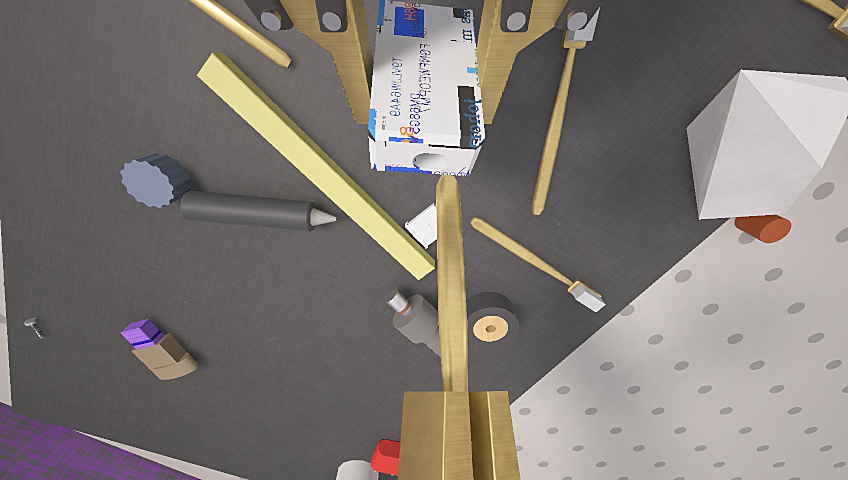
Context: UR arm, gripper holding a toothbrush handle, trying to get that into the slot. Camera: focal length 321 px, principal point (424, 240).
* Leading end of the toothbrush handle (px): (447, 177)
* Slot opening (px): (430, 162)
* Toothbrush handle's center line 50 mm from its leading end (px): (453, 332)
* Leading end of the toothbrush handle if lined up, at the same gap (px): (430, 165)
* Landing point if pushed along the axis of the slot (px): (447, 174)
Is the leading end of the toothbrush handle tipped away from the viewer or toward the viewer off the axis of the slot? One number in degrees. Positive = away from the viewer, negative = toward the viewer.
0
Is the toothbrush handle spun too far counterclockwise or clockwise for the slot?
Clockwise
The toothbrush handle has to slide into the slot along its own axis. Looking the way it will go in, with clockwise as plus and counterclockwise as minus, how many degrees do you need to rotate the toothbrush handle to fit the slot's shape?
-8°
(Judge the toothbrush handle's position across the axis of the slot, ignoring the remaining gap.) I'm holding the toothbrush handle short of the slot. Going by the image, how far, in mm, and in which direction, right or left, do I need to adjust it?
5 mm, left
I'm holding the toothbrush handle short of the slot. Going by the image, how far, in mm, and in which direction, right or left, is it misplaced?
5 mm, right
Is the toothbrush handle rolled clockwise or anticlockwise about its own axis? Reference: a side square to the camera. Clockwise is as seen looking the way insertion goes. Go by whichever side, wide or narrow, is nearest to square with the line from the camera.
Clockwise
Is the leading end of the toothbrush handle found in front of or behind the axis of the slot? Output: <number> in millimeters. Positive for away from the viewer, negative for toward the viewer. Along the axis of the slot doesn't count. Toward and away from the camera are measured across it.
7
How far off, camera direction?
7 mm too far from the camera.
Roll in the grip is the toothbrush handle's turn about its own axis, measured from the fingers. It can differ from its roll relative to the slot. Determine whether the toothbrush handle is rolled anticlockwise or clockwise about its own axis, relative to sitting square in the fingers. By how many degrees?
Anticlockwise, 20 degrees
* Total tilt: 0 degrees
